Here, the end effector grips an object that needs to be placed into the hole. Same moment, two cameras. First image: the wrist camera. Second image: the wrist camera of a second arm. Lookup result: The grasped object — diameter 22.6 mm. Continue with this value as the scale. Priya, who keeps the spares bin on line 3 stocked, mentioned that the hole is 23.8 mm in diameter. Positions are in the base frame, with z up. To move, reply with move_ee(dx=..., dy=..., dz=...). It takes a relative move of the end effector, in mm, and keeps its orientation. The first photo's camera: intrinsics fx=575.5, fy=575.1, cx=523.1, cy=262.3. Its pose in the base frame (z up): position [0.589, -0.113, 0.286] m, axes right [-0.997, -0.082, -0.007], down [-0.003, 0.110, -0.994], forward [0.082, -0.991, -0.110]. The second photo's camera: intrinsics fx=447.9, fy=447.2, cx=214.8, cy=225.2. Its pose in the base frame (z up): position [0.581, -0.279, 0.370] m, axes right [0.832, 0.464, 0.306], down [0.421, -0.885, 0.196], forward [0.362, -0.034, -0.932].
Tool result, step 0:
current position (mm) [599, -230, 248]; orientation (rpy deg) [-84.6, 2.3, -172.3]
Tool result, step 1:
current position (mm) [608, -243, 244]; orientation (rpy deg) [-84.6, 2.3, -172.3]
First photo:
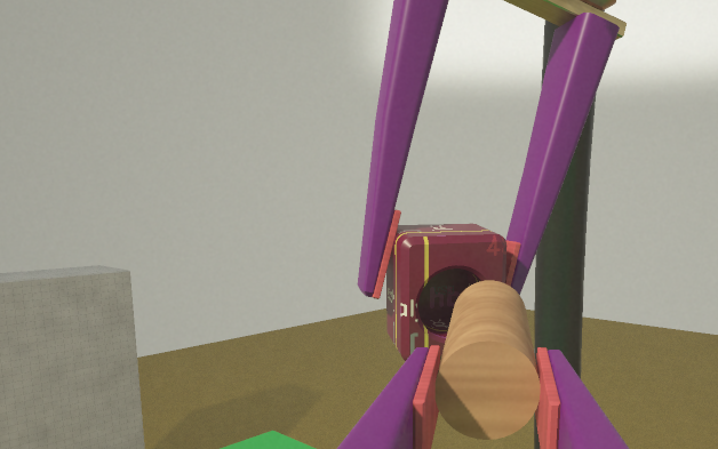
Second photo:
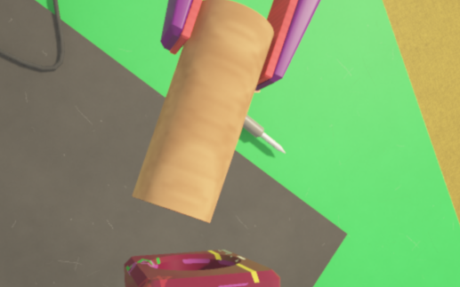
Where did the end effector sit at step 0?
[599, -230, 248]
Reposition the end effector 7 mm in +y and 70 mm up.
move_ee(dx=0, dy=7, dz=70)
